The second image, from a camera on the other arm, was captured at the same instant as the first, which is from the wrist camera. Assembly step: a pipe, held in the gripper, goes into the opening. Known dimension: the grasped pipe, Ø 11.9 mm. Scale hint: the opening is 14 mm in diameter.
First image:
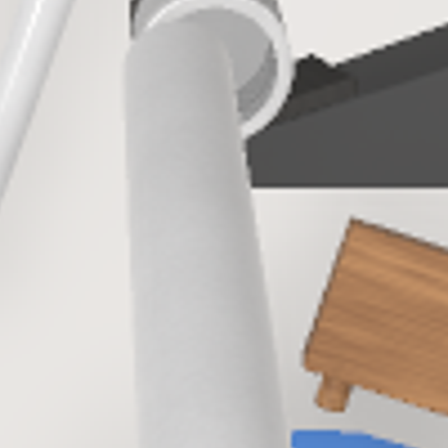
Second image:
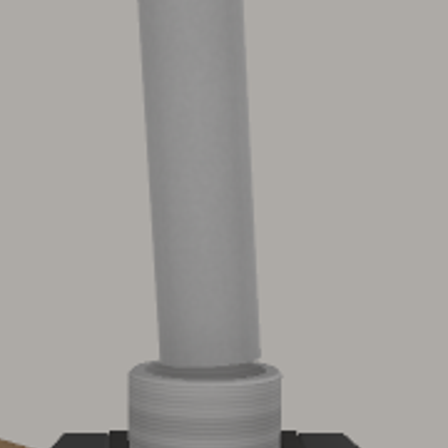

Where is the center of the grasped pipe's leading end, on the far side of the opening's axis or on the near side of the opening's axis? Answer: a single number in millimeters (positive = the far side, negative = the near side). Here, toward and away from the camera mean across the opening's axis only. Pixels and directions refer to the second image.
4.0
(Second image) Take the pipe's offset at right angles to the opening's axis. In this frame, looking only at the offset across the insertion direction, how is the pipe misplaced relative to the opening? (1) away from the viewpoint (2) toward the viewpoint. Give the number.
1
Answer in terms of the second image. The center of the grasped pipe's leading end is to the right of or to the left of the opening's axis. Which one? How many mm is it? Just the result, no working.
right, 0.6 mm
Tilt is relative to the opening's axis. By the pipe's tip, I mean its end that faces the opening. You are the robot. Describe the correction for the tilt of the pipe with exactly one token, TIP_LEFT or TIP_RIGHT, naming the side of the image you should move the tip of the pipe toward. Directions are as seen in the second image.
TIP_LEFT
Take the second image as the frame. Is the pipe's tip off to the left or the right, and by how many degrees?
The right, 4°
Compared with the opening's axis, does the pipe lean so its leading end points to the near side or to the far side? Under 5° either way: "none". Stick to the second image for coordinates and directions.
none
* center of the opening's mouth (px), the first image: [213, 70]
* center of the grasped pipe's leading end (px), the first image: [177, 73]
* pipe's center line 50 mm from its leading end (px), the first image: [197, 275]
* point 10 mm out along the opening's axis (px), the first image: [218, 98]
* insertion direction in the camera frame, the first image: [0.00, -0.47, 0.88]
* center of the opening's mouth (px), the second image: [205, 369]
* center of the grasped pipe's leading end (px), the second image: [210, 359]
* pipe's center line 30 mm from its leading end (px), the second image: [195, 99]
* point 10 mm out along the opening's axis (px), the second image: [206, 282]
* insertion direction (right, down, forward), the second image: [0.00, 0.99, 0.17]
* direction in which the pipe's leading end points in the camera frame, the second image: [0.07, 0.99, 0.15]
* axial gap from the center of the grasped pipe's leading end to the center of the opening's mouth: 0.6 mm
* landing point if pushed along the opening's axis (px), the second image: [210, 363]
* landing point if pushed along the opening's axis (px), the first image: [176, 71]
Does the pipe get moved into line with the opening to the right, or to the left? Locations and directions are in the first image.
right
